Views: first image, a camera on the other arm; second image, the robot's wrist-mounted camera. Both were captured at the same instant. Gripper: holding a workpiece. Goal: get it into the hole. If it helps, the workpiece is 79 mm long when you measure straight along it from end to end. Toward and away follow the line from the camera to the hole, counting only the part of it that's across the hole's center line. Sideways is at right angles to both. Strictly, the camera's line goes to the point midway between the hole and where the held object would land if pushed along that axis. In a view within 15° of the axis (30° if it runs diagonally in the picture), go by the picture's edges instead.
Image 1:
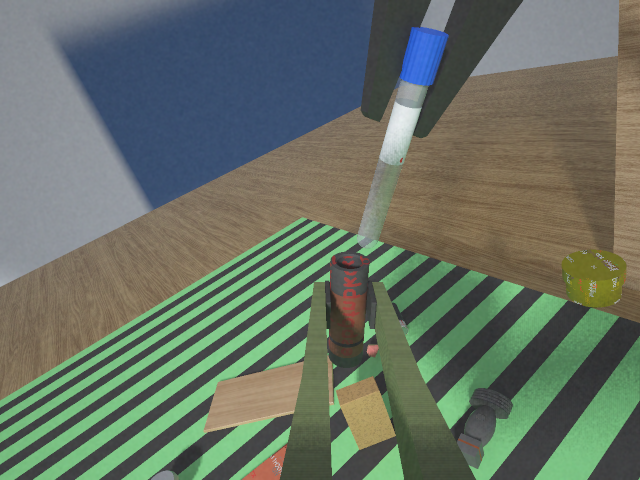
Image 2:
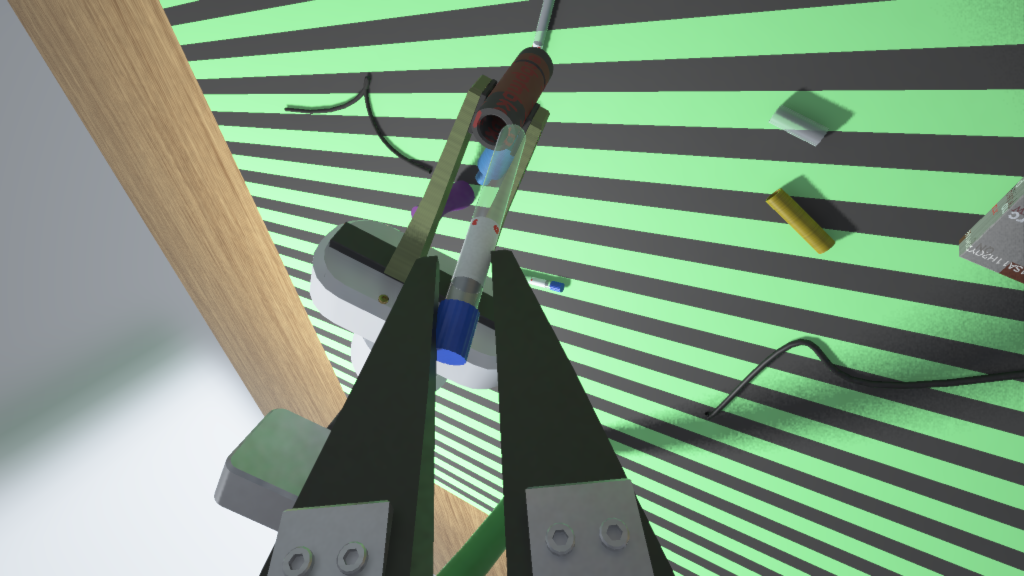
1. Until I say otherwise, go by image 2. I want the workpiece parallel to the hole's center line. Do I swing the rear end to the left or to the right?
left
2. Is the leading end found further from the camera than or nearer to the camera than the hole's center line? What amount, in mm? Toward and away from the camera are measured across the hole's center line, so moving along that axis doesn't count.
nearer, 7 mm
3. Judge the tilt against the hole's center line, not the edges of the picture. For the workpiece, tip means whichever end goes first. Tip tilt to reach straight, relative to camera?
9° away from the camera.
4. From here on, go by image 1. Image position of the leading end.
x=365, y=246
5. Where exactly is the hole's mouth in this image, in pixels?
x=349, y=261
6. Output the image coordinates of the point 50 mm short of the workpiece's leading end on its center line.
x=400, y=128
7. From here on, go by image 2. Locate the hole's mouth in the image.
x=493, y=130
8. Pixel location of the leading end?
x=515, y=129
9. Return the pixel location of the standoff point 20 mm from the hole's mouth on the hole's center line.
x=471, y=163
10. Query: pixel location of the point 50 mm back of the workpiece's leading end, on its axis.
x=475, y=258
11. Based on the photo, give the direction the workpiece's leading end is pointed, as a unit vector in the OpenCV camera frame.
[0.22, -0.85, 0.47]
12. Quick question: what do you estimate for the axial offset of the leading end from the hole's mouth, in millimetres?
3 mm
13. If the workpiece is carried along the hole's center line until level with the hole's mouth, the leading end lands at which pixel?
x=518, y=124
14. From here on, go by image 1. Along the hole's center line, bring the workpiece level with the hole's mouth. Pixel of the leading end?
x=364, y=252
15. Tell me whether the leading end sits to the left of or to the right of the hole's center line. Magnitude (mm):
right, 6 mm
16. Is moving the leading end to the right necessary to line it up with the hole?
no
